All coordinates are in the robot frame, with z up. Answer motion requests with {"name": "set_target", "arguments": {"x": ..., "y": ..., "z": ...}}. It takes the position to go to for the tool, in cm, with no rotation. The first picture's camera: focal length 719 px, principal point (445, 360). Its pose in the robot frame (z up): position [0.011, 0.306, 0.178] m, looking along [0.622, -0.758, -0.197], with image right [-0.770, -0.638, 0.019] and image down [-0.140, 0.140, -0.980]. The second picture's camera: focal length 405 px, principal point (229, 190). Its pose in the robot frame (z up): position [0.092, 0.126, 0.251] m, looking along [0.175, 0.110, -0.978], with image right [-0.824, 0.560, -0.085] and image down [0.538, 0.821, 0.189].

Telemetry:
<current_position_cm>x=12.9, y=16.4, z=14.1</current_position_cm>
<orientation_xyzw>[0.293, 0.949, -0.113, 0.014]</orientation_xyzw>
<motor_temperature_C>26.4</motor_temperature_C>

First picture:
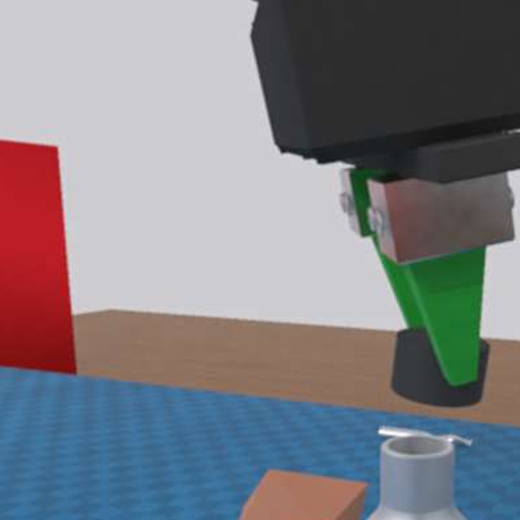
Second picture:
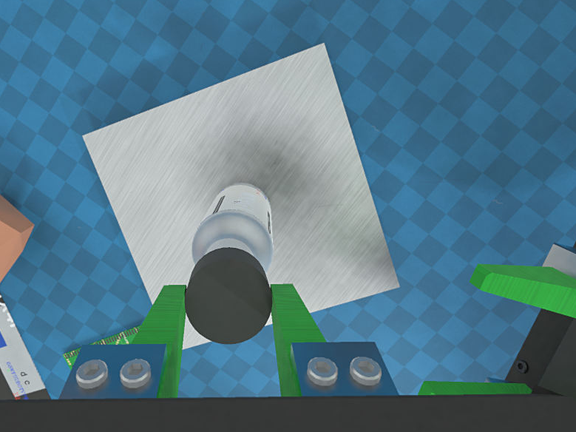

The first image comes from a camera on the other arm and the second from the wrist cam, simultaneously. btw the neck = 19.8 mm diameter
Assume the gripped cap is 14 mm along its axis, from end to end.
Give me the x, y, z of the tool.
x=12.9, y=16.4, z=14.1
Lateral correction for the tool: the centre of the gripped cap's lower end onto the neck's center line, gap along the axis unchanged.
{"name": "set_target", "arguments": {"x": 13.3, "y": 16.6, "z": 14.1}}
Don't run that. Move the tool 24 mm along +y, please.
{"name": "set_target", "arguments": {"x": 12.9, "y": 18.8, "z": 14.1}}
